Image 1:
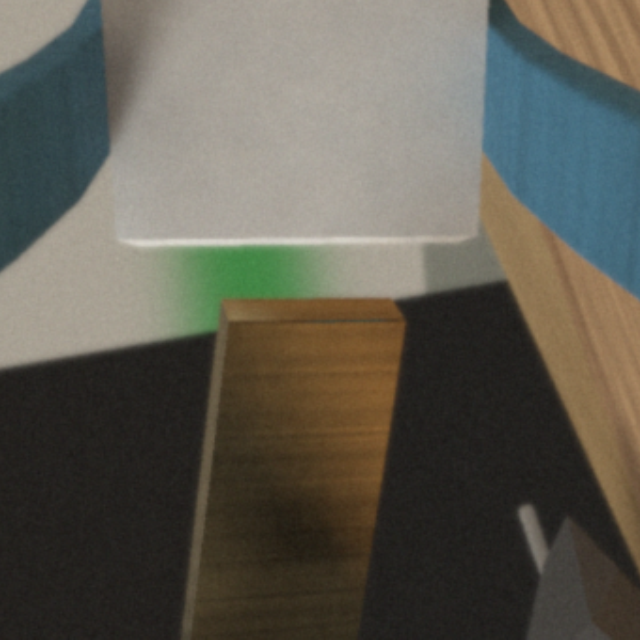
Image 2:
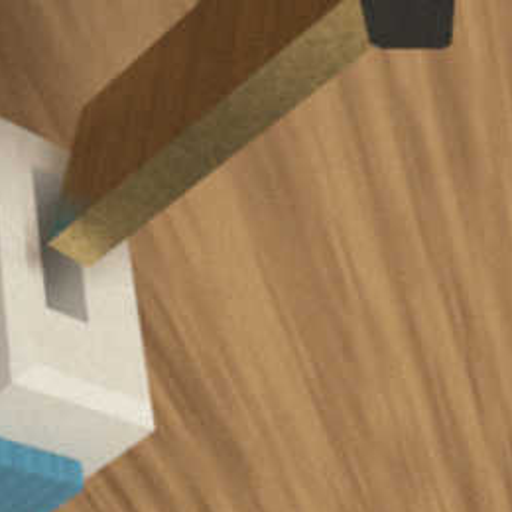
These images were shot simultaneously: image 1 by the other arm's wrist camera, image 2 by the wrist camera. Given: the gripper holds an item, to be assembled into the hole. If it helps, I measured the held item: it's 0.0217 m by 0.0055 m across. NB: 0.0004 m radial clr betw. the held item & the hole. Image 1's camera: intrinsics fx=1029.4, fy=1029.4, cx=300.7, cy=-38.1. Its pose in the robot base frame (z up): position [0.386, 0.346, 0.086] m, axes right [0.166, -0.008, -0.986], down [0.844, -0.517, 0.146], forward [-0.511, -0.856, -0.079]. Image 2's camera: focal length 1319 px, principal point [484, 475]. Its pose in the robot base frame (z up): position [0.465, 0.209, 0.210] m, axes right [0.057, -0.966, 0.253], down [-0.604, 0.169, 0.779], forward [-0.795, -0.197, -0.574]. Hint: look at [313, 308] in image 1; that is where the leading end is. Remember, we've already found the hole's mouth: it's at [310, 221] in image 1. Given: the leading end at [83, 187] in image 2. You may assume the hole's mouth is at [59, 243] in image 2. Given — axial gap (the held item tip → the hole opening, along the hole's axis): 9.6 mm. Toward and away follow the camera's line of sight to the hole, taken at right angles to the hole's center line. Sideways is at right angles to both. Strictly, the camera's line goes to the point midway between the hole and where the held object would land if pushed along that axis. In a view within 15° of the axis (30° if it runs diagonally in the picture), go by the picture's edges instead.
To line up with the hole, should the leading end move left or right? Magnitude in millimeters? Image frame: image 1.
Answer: 0.3 mm left
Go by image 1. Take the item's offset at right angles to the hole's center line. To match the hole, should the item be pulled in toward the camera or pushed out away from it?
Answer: Pushed out
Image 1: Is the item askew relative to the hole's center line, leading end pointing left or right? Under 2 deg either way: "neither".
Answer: Right
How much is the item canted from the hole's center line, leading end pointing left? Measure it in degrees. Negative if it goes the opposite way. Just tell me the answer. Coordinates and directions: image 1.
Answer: -7.4
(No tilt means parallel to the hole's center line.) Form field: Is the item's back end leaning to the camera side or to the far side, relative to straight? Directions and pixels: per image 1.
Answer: The back end leans 5.3° to the camera side.
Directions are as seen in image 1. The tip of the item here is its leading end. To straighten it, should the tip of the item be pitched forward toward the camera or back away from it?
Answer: The tip should be pitched forward toward the camera.
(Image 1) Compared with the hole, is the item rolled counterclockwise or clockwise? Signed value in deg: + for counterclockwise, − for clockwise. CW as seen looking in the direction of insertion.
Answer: -12.5
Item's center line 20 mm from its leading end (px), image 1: [293, 457]
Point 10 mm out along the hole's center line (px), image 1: [311, 293]
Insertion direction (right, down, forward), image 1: [-0.01, -0.96, -0.27]
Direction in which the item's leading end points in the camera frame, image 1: [0.12, -0.98, -0.18]
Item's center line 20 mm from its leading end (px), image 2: [185, 101]
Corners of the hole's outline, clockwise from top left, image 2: [30, 164], [71, 184], [89, 324], [46, 307]
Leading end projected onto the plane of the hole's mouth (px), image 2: [34, 230]
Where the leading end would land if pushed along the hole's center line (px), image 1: [313, 237]
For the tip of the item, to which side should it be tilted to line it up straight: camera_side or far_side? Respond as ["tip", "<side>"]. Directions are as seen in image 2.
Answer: ["tip", "camera_side"]
